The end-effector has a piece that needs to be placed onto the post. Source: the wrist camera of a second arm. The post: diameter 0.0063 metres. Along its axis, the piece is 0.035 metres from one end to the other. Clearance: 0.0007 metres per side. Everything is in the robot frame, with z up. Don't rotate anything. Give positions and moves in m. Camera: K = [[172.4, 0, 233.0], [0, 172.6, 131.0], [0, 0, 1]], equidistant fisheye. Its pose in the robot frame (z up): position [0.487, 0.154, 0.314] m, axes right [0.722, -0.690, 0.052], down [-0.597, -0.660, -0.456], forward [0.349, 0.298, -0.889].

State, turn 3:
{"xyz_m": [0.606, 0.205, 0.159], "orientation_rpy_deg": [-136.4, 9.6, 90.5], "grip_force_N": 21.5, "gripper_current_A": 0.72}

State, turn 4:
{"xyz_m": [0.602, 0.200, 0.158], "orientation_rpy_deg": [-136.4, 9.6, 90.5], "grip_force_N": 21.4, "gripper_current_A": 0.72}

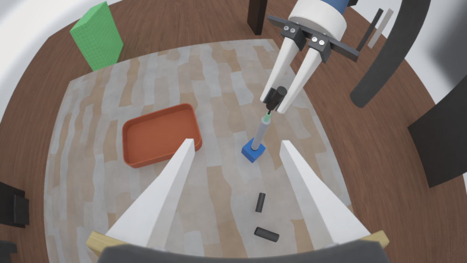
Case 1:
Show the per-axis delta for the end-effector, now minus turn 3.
[-0.004, -0.005, -0.001]
